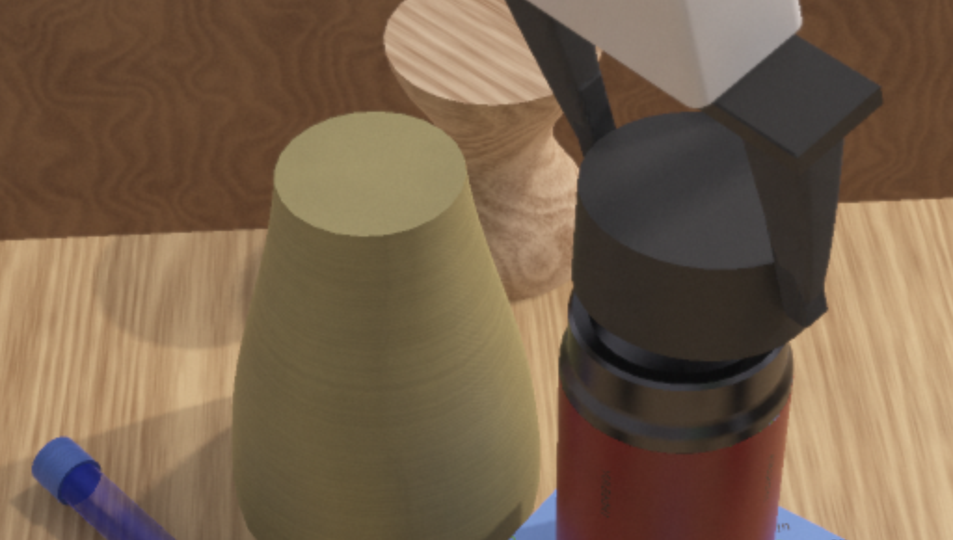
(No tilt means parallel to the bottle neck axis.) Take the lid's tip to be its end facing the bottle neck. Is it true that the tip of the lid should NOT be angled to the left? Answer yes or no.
yes

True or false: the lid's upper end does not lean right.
false

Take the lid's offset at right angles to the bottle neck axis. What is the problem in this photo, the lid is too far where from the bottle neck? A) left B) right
B

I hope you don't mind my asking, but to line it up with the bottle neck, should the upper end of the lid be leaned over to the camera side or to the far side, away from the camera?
Camera side

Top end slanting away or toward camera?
away

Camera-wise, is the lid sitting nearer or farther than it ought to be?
nearer

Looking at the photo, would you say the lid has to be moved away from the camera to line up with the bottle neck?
Yes

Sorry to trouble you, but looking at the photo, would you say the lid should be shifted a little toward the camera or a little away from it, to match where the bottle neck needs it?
away
